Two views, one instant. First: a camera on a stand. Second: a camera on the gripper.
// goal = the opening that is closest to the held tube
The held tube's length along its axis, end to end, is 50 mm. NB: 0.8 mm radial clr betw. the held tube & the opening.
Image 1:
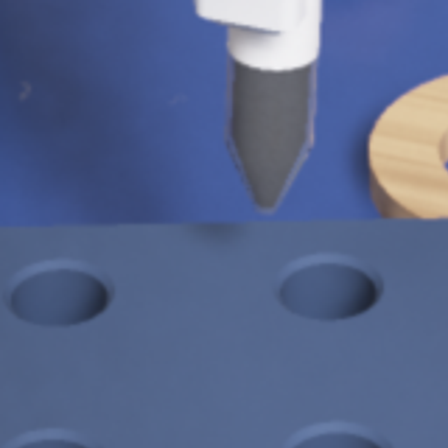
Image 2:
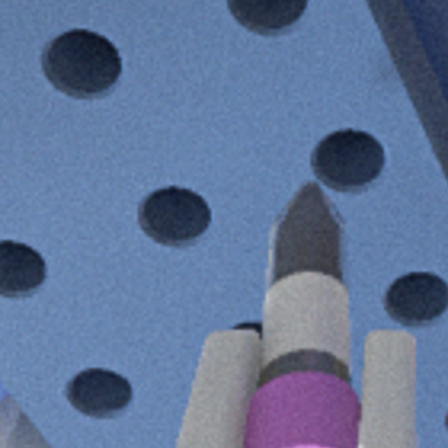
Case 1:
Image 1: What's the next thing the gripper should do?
Tilt the held tube's back end 3° to the left and 5° toward the viewer, pivoting on its leading end. Move the held tube 0.8 cm to the right and 0.3 cm away from the viewer. Then slide it straight in.
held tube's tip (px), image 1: (265, 208)
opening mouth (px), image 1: (328, 286)
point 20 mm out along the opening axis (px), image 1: (327, 167)
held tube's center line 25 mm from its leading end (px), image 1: (273, 44)
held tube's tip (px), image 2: (310, 185)
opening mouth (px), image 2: (350, 161)
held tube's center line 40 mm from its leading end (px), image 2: (304, 406)
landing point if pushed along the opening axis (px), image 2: (319, 130)
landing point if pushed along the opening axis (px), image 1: (267, 300)
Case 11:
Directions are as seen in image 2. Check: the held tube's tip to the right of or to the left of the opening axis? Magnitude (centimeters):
left, 0.7 cm
